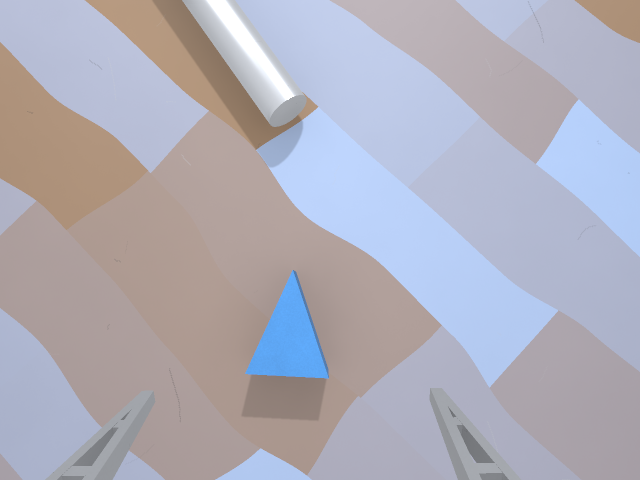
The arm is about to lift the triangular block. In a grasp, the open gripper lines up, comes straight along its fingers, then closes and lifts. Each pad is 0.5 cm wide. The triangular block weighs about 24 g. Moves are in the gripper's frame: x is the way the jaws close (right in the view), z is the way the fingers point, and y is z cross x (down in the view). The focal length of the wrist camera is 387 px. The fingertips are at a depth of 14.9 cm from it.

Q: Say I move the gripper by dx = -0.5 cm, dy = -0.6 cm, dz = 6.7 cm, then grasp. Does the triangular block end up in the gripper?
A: Yes

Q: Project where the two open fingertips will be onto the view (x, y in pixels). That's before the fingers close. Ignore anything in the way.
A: [194, 302] and [388, 300]
